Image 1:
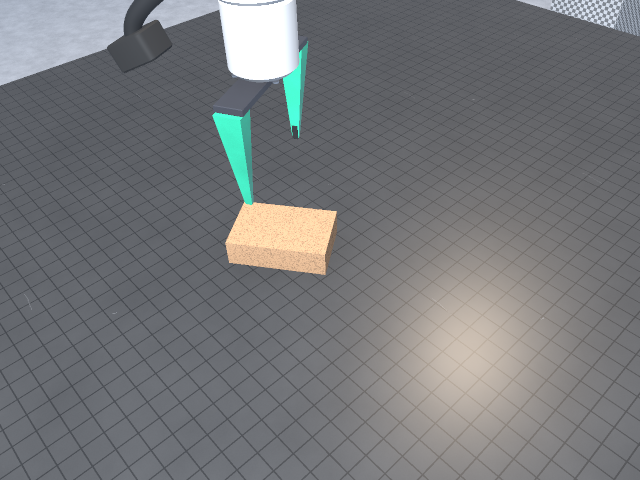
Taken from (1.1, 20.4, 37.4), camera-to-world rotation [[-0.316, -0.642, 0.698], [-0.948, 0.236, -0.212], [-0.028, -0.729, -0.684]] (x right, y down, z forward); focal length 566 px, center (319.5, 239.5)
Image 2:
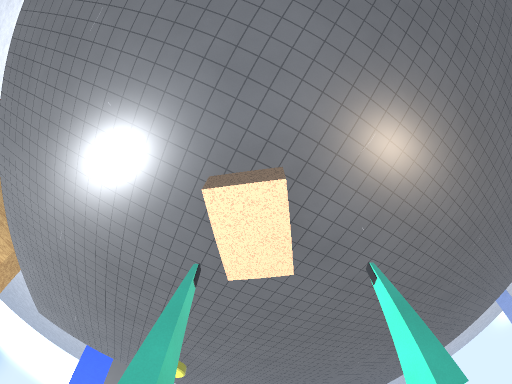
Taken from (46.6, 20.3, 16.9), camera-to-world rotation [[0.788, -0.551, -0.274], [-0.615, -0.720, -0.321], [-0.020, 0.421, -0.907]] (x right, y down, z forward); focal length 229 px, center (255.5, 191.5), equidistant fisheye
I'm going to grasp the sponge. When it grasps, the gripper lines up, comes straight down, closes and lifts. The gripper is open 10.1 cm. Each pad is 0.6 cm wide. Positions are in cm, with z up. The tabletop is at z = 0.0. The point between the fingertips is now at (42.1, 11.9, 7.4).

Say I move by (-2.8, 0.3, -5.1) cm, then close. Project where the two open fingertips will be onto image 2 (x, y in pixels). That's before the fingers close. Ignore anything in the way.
(188, 235) and (312, 238)

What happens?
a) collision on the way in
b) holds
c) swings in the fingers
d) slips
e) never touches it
b
